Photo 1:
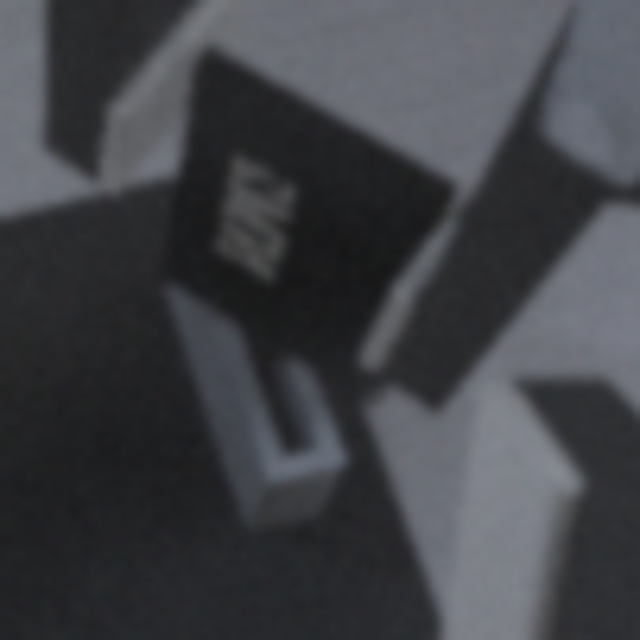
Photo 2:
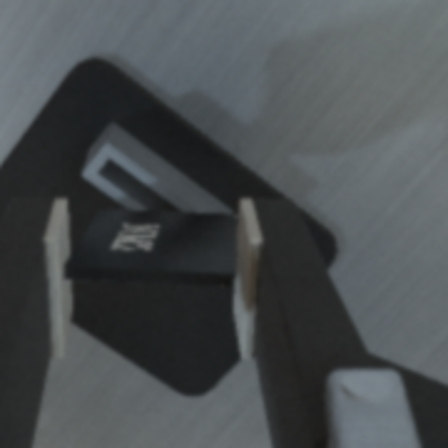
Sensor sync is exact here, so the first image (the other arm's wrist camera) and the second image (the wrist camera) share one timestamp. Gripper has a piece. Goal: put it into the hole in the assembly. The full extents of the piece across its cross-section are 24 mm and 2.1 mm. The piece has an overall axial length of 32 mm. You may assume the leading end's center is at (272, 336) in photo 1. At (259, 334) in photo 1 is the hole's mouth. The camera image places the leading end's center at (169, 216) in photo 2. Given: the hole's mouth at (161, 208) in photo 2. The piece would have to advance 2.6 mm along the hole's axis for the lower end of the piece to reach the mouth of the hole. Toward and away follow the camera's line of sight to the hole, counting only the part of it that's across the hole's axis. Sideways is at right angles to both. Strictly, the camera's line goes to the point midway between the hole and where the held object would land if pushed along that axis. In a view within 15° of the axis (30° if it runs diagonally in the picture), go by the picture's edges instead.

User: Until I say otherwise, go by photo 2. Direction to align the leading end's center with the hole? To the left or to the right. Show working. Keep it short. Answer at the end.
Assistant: Leading end at (169, 216), hole at (161, 208)
Gap along the axis ≈ 2.6 mm
Pushed straight in, it lands at (170, 211)
Its miss has a component of 8.5 px to the right
Scale that way ≈ 5.7 px/mm
Offset = 8.5 / 5.7 = 1.5 mm
So: Left
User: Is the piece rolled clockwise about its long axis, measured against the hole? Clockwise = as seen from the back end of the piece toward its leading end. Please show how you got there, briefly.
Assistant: Across its leading end, its midline runs from (101, 214) to (239, 219)
Matched to the hole, that would run from (115, 173) to (223, 259)
So it's rolled about 37° anticlockwise
So: No
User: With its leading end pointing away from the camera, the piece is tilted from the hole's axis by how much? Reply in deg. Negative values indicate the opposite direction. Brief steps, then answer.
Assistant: If it were straight, the piece would be seen about 21° from end-on
It's seen about 16° from end-on
Its back end leans 21 - 16 = 5° nearer to the camera, so its leading end points further from the camera
So: 5
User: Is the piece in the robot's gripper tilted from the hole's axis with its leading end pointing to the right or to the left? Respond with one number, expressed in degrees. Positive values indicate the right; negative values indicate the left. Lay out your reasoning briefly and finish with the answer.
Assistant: Leading end at (169, 216)
30 mm back along its center line: (149, 272)
If it were straight, that would be at (169, 293)
The difference has a component of 20.0 px to the left
At about 7.1 px/mm, that's 20.0 / 7.1 = 2.8 mm
Its back end leans asin(2.8 / 30) = 5° that way, so its leading end points to the right
So: 5
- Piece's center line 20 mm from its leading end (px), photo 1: (303, 207)
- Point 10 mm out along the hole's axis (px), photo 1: (275, 287)
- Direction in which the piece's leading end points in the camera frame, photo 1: [0.03, 0.45, 0.89]
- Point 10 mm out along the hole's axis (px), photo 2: (160, 229)
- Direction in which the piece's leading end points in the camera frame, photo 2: [0.10, -0.33, 0.94]
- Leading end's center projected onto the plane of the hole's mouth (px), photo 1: (268, 347)
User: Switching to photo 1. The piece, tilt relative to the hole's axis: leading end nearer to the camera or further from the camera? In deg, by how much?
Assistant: 7 deg nearer
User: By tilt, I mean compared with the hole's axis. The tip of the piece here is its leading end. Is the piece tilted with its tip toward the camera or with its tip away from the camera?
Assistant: It's tilted 7° with its tip toward the camera.
